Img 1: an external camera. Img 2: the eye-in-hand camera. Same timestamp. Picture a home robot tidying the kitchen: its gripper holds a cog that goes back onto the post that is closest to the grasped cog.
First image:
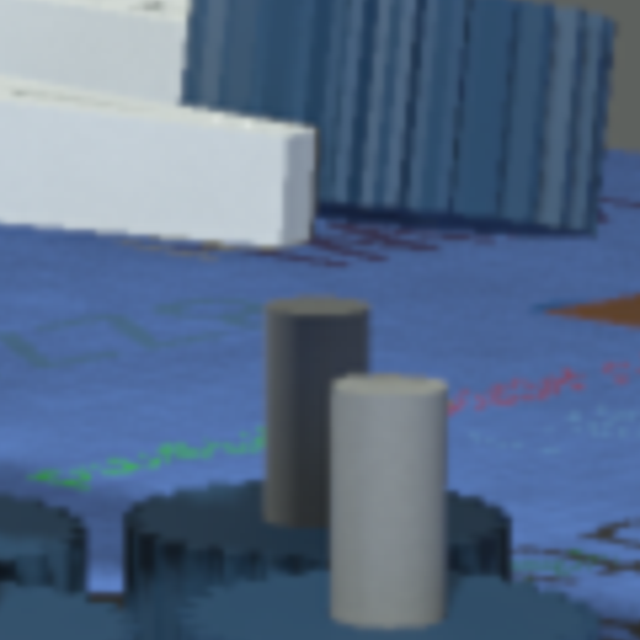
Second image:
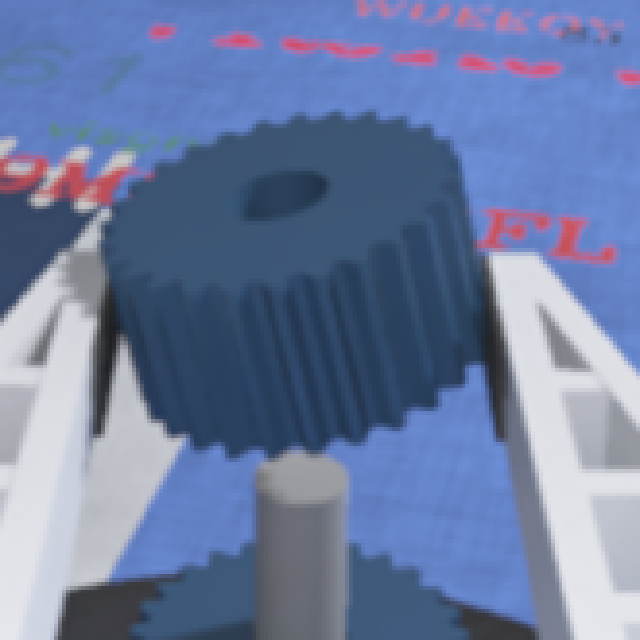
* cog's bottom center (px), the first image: (383, 216)
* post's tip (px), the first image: (389, 385)
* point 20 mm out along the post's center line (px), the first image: (391, 147)
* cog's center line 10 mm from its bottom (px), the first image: (394, 96)
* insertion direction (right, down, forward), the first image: [0.00, 0.99, 0.11]
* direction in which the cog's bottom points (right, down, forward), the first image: [-0.10, 0.99, -0.08]
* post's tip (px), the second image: (301, 477)
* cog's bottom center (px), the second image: (316, 352)
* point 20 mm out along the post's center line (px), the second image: (302, 302)
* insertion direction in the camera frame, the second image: [-0.01, 0.94, 0.34]
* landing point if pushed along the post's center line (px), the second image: (314, 477)
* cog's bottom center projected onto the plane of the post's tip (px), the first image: (382, 387)
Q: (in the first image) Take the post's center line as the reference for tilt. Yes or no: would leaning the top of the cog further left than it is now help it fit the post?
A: yes
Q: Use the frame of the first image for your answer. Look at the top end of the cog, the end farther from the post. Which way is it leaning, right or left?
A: Right
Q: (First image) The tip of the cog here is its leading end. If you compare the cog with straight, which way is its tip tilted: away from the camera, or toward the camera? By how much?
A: Toward the camera, 12 degrees
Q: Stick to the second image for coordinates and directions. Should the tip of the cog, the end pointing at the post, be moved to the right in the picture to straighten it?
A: No
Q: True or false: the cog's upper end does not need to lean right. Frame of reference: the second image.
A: false
